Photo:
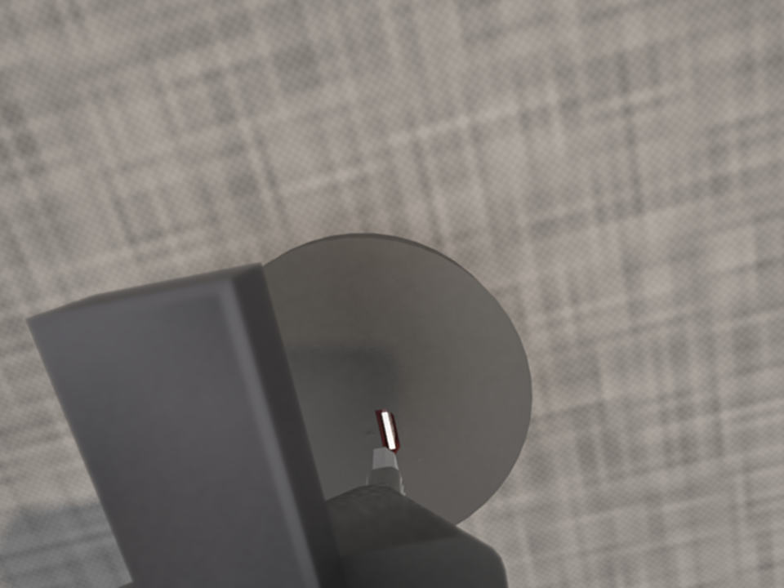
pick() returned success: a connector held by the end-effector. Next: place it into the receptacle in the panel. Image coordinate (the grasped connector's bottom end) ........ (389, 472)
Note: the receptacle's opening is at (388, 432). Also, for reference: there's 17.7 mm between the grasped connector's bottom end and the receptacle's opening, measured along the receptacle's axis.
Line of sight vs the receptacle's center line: 31 degrees
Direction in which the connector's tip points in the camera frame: [0.00, -0.23, 0.97]
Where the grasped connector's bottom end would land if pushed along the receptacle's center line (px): (389, 432)
